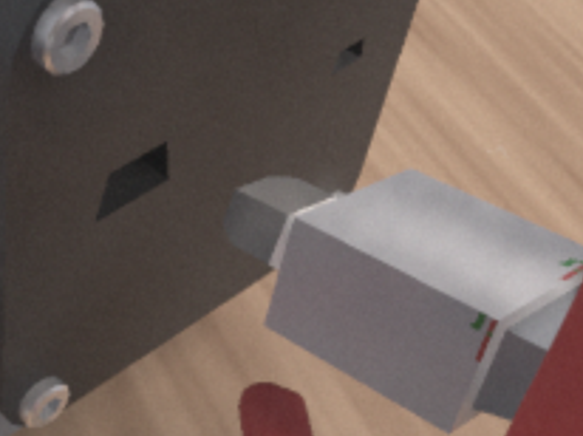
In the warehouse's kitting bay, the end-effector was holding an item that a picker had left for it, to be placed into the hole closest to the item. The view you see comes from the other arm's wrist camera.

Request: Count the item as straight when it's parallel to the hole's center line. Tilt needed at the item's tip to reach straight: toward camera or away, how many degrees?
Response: Toward, 4°
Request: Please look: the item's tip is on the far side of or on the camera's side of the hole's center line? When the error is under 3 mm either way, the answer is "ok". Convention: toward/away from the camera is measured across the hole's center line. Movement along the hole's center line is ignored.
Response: ok
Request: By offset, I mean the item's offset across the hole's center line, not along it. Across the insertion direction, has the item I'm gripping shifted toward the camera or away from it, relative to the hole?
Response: It has shifted toward the camera.
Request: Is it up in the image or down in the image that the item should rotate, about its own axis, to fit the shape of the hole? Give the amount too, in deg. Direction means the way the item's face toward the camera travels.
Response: 14° down
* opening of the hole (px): (135, 179)
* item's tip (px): (247, 198)
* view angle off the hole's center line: 60°
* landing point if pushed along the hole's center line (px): (160, 135)
